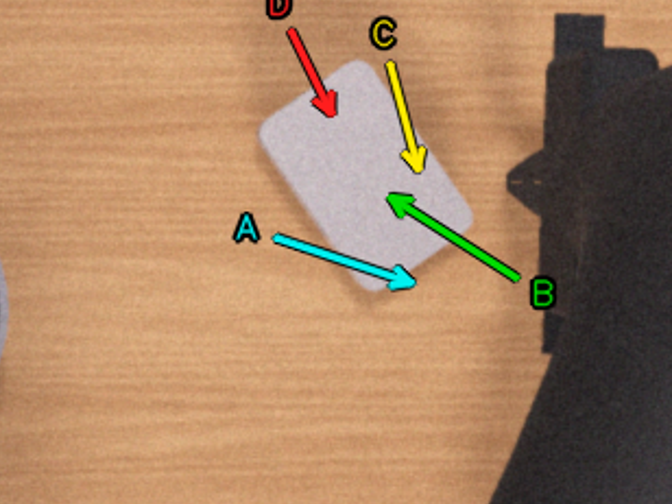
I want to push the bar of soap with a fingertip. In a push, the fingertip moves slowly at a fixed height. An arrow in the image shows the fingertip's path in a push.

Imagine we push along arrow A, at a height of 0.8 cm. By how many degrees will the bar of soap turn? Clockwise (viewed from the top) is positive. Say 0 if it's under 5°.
-22
